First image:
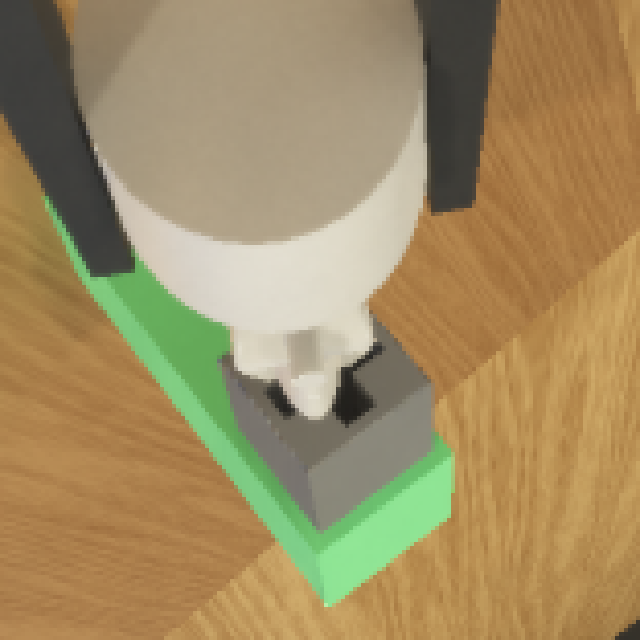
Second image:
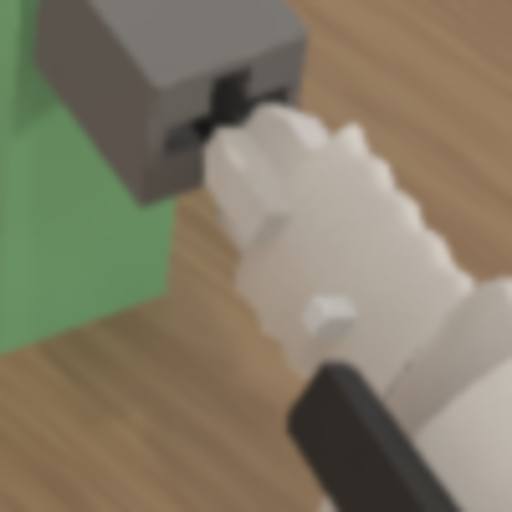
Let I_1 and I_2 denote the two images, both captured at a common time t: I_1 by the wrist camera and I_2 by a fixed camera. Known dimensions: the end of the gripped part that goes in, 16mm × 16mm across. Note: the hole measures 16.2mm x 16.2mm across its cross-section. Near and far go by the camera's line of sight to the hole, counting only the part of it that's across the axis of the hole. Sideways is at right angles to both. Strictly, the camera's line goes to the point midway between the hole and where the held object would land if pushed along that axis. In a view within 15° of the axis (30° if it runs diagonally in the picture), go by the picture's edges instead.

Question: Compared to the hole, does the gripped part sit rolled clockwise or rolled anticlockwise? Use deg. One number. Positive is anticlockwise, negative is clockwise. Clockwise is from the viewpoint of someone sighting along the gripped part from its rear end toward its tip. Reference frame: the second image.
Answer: -26
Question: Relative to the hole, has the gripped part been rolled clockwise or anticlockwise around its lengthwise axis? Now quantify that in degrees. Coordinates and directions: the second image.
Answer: 26° clockwise
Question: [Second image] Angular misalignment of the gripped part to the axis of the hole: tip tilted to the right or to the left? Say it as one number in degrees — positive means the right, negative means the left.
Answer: 1
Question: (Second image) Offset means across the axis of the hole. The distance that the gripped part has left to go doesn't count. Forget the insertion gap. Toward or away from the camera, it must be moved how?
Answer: Toward the camera
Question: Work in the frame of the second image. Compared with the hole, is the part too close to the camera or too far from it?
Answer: Too far
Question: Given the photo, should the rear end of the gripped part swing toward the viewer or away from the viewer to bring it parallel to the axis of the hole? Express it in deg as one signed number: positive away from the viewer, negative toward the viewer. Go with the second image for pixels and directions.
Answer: -2
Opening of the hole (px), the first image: (324, 370)
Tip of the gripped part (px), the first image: (306, 361)
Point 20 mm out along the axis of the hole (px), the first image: (314, 306)
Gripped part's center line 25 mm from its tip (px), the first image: (289, 271)
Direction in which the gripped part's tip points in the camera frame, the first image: [0.08, 0.51, 0.86]
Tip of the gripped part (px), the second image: (246, 140)
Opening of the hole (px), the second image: (226, 122)
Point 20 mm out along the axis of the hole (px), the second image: (315, 239)
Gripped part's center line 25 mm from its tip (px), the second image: (356, 293)
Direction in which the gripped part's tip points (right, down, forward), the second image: [-0.47, -0.66, 0.58]
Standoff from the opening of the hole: 2.2 mm
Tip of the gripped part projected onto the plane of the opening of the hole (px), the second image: (236, 127)
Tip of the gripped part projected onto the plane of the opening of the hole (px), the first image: (307, 367)
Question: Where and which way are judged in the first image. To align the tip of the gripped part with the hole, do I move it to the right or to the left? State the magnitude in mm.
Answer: 2.1 mm right
